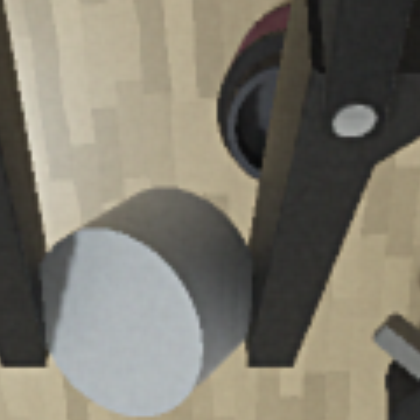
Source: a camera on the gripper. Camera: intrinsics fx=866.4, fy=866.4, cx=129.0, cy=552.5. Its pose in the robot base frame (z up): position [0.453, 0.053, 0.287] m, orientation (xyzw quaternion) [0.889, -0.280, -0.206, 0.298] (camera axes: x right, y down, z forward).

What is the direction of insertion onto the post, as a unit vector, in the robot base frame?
[0.00, 0.00, -1.00]

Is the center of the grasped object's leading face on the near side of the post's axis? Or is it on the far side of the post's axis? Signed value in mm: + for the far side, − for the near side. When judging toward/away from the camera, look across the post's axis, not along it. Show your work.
Leading end at (177, 280), post at (281, 127)
Gap along the axis ≈ 84.5 mm
Pushed straight on, it lands at (230, 141)
Its miss has a component of 28.4 px to the far side
Scale that way ≈ 4.35 px/mm
Offset = 28.4 / 4.35 = 6.5 mm
So: +6.5

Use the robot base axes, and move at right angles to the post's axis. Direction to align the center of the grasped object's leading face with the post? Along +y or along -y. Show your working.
Move right ≈ 10.9 mm, along [0.60, -0.80, 0.00]
Move to the far side ≈ -6.5 mm, along [-0.80, -0.60, 0.00]
y: 10.9 × -0.8 + -6.5 × -0.6 = -4.8 mm
So: -y

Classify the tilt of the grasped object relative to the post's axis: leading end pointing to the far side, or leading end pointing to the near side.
Near side

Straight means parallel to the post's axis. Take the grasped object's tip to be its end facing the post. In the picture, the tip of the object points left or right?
right

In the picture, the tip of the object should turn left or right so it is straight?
left

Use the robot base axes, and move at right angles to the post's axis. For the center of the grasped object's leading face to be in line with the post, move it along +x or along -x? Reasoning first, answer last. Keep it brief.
Move right ≈ 10.9 mm, along [0.60, -0.80, 0.00]
Move to the far side ≈ -6.5 mm, along [-0.80, -0.60, 0.00]
x: 10.9 × 0.6 + -6.5 × -0.8 = 11.7 mm
So: +x

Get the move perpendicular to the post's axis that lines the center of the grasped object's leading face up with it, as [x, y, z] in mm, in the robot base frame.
[11.8, -4.7, 0.0]
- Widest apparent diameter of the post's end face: 117 px
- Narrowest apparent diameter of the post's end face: 107 px
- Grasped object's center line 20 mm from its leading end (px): (117, 326)
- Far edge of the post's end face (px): (263, 180)
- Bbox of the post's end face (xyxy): [227, 67, 336, 183]
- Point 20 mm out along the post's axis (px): (274, 152)
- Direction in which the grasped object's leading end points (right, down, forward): [0.52, -0.58, 0.63]
